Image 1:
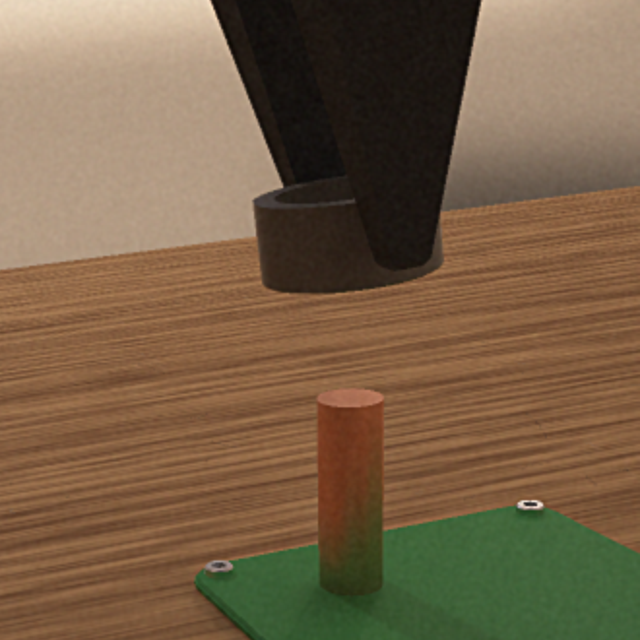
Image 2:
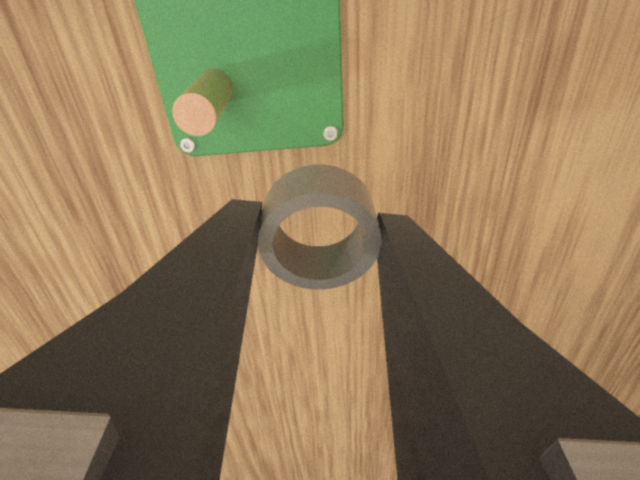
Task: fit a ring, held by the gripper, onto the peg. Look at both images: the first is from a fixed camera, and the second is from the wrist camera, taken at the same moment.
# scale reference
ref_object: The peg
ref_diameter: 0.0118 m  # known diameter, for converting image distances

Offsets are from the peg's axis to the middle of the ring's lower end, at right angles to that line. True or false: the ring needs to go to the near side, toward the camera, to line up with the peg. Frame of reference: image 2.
True
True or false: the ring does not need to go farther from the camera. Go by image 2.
True
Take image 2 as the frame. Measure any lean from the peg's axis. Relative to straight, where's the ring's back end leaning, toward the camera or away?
It's leaning away from the camera.
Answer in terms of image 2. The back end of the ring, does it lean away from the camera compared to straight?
Yes
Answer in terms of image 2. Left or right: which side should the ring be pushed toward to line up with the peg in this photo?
left
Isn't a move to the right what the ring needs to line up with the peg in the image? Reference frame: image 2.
No
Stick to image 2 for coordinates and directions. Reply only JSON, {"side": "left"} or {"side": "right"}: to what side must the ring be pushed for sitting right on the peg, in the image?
{"side": "left"}
